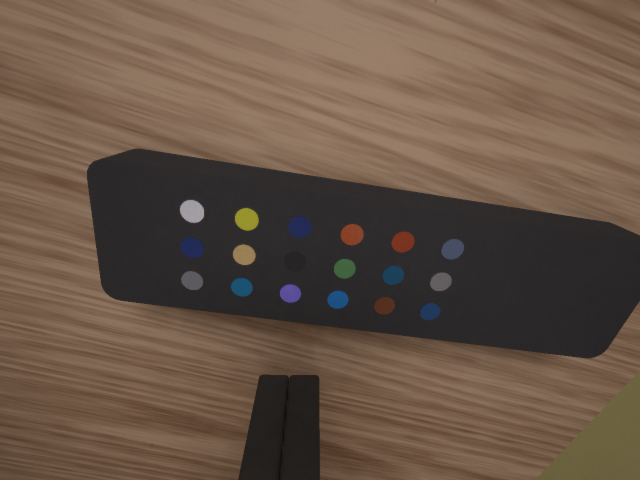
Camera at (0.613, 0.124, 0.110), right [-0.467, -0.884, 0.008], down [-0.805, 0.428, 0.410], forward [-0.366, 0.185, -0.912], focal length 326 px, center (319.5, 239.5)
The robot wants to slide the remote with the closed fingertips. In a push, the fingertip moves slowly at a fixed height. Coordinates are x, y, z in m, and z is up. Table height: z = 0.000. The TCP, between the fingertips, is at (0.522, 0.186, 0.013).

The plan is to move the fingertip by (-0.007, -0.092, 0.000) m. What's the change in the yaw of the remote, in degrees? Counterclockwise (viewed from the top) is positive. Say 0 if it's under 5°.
10

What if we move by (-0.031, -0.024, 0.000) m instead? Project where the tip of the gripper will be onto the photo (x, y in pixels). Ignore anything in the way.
(372, 412)

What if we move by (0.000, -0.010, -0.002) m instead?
(311, 372)

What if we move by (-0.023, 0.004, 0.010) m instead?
(307, 444)

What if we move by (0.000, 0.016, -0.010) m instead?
(260, 380)

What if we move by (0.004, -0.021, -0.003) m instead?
(330, 354)

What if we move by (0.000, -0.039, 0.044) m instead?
(404, 471)
